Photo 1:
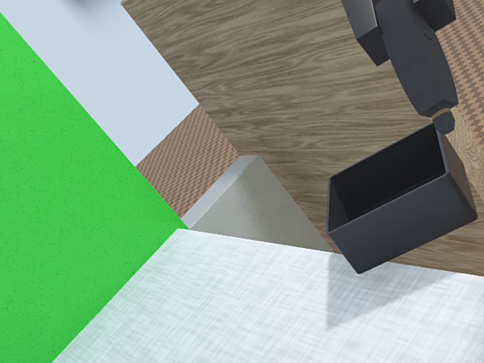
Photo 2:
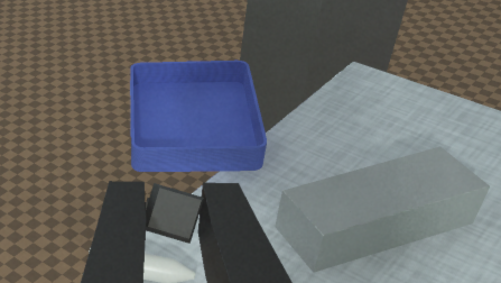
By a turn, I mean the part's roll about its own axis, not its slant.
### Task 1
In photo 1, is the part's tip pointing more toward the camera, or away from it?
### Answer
Toward

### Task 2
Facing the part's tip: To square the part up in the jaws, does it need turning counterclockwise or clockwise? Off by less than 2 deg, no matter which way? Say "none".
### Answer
Clockwise

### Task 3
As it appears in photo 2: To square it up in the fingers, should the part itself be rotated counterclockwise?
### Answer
Yes

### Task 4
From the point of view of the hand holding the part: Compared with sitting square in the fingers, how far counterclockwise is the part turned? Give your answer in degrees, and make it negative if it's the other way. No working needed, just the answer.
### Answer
-15

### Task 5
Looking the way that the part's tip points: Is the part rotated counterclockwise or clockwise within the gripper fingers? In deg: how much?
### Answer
15 deg clockwise
